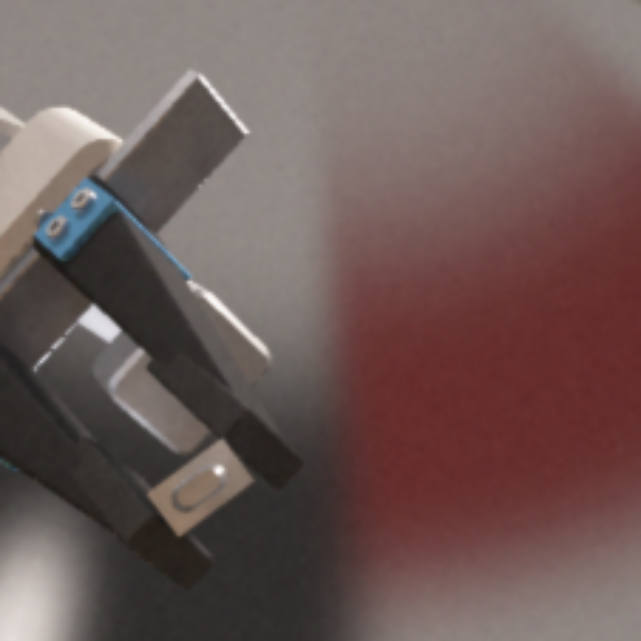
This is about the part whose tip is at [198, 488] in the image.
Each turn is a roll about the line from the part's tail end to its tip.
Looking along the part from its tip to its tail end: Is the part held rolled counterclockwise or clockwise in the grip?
clockwise
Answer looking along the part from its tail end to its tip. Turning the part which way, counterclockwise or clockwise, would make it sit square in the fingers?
clockwise
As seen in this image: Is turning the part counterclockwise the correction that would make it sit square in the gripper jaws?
yes
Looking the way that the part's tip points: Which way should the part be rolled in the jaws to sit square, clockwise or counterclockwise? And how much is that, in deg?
clockwise, 11°
